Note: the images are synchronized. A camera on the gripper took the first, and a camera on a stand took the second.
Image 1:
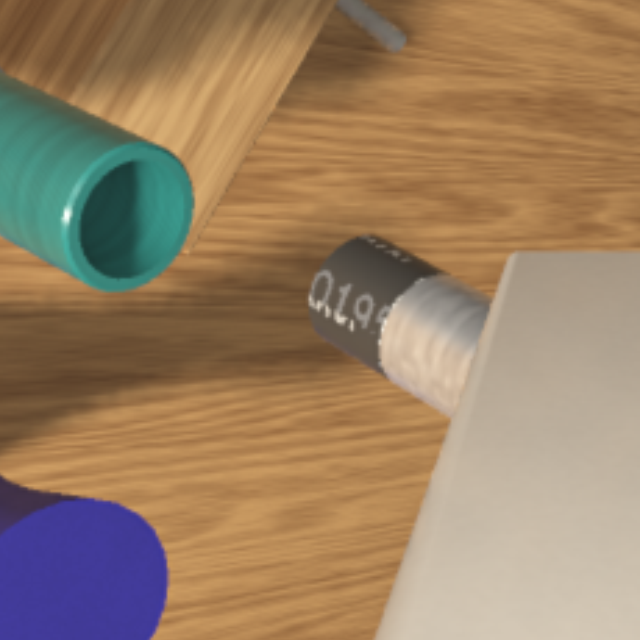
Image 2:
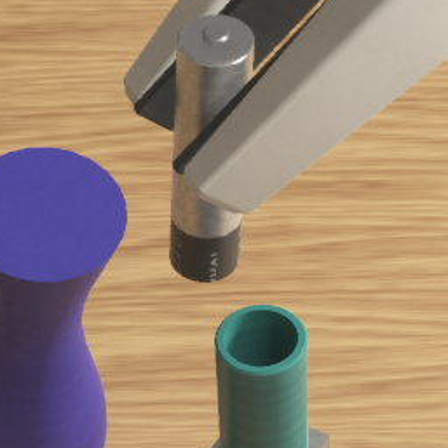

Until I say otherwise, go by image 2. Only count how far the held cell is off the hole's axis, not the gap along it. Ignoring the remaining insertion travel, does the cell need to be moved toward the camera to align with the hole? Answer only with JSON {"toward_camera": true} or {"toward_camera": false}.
{"toward_camera": false}
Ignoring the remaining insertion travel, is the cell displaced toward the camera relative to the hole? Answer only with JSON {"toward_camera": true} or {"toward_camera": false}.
{"toward_camera": true}
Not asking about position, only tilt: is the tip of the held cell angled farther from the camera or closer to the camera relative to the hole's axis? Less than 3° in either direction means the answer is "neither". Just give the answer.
neither
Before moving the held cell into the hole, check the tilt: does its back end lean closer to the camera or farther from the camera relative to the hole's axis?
farther
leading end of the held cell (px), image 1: [353, 288]
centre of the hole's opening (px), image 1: [133, 219]
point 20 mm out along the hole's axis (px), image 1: [277, 293]
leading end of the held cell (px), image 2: [204, 258]
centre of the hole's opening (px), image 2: [260, 338]
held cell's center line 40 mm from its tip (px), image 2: [214, 60]
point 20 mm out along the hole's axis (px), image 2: [258, 254]
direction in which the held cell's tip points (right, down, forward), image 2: [0.09, 0.60, 0.80]
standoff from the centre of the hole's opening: 20.9 mm
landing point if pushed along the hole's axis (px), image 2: [209, 345]
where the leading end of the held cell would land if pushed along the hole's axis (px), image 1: [203, 215]
